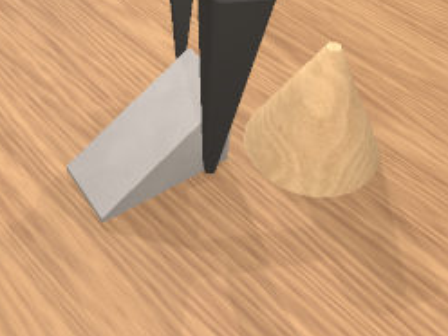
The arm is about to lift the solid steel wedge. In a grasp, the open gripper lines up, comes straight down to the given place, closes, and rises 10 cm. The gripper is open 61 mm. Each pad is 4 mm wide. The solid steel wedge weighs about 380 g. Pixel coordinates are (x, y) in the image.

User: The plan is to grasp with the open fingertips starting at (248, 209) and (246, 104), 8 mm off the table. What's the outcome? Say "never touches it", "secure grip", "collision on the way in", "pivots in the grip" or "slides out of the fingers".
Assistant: never touches it
